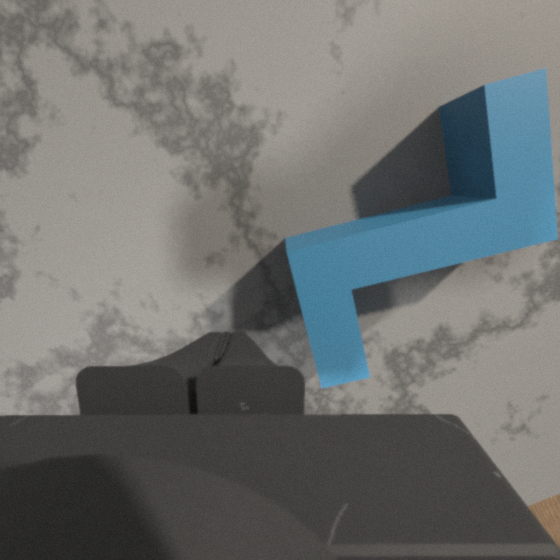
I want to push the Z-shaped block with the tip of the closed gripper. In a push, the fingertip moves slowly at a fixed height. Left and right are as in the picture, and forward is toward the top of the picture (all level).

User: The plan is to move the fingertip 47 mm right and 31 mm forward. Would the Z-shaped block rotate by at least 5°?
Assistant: No
